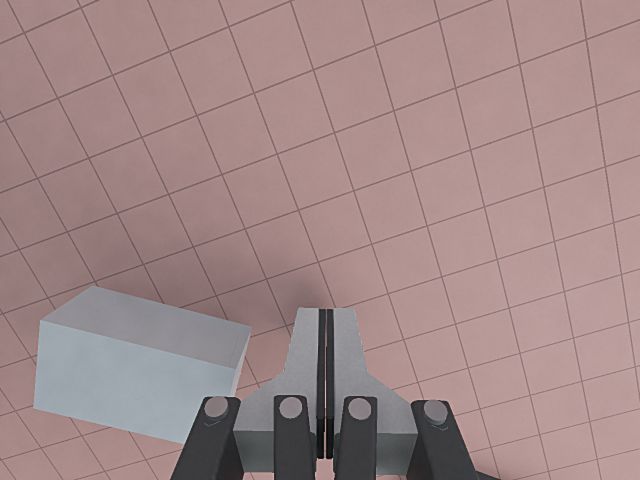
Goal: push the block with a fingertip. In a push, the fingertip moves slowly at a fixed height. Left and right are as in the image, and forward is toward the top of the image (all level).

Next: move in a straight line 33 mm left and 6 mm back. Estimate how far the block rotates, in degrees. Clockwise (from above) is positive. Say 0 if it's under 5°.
0

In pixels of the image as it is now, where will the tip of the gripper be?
(212, 348)

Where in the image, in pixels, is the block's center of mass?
(150, 364)

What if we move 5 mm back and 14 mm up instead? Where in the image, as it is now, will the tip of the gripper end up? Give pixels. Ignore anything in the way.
(325, 378)

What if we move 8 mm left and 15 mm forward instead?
(296, 282)
